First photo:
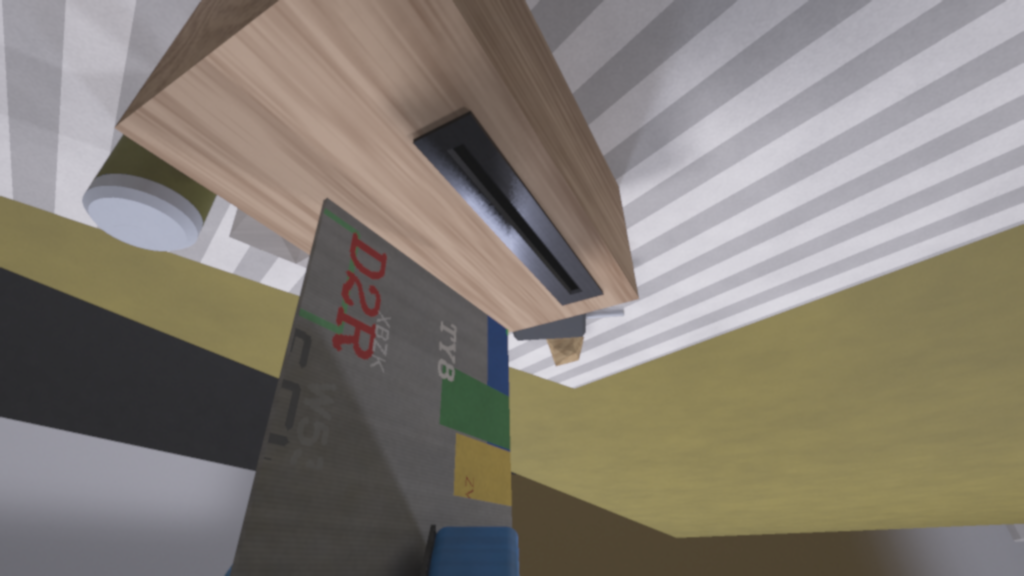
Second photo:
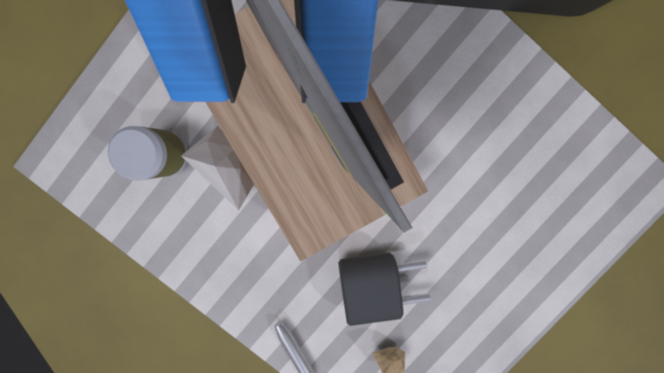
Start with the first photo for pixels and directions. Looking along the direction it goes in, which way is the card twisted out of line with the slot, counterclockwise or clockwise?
It's twisted 2° counterclockwise out of line.

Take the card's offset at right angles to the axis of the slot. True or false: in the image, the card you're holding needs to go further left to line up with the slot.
False

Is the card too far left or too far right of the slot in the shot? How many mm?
Left, 18.9 mm

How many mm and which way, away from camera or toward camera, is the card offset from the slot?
3.9 mm toward the camera.

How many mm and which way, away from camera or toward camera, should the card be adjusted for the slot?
3.9 mm away from the camera.

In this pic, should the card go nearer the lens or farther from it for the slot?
Farther

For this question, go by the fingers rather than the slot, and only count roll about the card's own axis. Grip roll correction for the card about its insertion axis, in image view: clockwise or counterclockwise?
clockwise
